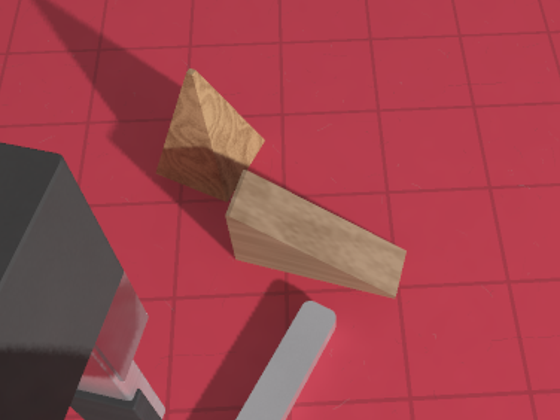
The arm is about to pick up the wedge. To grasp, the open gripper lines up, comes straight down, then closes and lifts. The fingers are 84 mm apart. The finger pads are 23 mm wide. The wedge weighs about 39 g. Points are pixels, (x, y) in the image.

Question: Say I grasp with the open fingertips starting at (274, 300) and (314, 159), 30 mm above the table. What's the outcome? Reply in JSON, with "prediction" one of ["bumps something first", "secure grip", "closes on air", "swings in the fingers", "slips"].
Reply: {"prediction": "secure grip"}
